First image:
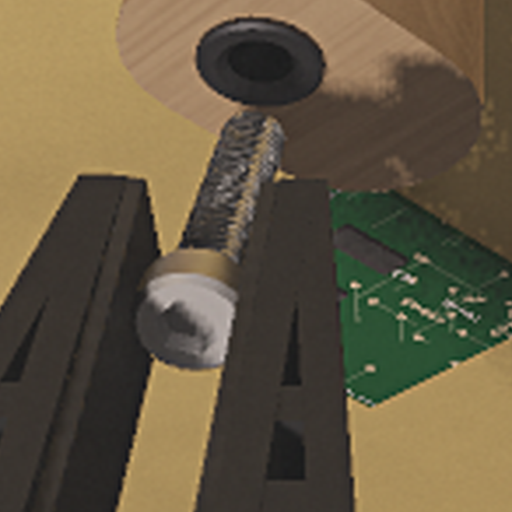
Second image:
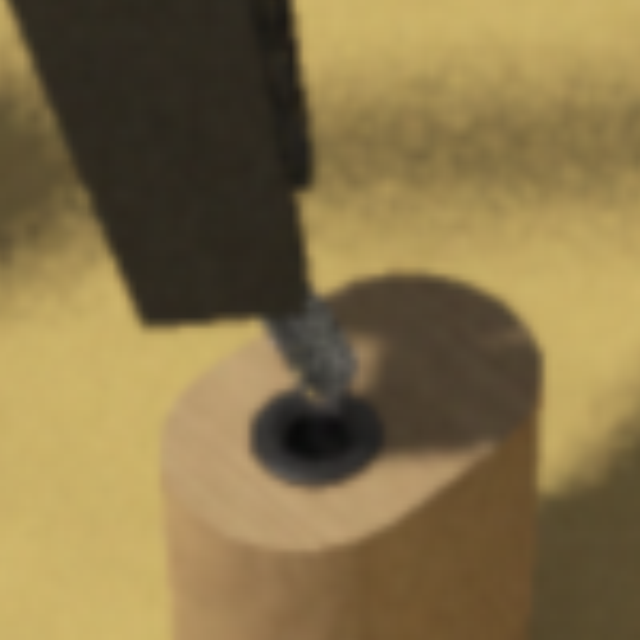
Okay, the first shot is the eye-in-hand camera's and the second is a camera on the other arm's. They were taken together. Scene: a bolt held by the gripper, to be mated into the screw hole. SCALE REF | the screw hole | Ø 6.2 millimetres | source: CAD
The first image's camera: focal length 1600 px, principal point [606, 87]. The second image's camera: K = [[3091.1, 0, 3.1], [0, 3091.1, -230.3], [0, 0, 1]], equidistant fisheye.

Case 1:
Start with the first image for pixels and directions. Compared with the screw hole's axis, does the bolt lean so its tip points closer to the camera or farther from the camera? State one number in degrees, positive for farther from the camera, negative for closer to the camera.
21
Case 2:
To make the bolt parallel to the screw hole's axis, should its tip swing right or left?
left
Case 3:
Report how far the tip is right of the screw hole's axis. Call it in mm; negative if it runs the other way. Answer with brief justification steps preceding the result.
Tip at [253, 136], screw hole at [259, 69]
Gap along the axis ≈ 7.3 mm
Pushed straight in, it lands at [261, 78]
Its miss has a component of 2.7 px right
Scale that way ≈ 10.59 px/mm
Offset = 2.7 / 10.59 = 0.3 mm
Answer: 0.3
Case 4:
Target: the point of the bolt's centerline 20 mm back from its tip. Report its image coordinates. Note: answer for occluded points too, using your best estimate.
[213, 254]
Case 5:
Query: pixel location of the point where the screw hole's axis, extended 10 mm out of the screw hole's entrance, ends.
[249, 150]
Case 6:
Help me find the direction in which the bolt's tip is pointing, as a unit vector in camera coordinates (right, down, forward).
[-0.03, -0.46, 0.89]
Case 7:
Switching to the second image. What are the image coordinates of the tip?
[329, 374]
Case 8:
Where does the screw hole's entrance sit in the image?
[316, 429]
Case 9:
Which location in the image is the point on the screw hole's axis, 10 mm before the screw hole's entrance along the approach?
[314, 353]
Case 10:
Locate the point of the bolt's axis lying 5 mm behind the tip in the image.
[308, 339]
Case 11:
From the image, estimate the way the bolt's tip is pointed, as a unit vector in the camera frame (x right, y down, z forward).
[0.44, 0.73, 0.51]
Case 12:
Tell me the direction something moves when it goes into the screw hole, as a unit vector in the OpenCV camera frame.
[0.08, 0.81, 0.58]
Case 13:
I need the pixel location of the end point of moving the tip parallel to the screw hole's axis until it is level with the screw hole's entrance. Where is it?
[330, 429]
